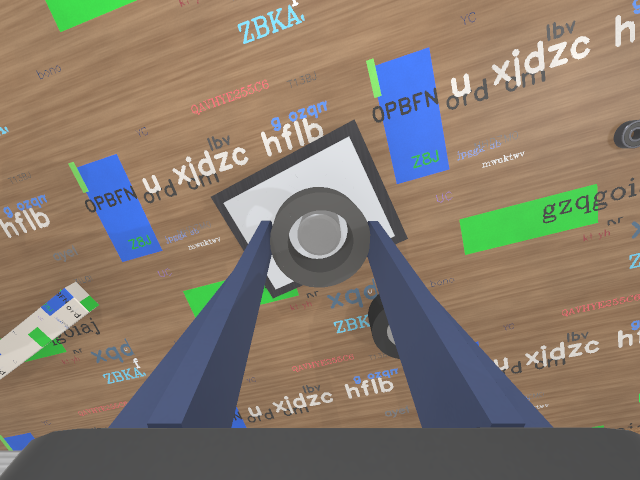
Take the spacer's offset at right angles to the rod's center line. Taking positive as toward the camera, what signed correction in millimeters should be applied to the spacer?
-5.4 mm

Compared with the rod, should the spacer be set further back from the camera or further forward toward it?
Further back

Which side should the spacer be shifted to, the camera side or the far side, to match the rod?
The far side, 5.4 mm.

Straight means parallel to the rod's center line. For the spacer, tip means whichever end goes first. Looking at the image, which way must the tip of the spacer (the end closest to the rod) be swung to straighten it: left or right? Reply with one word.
right
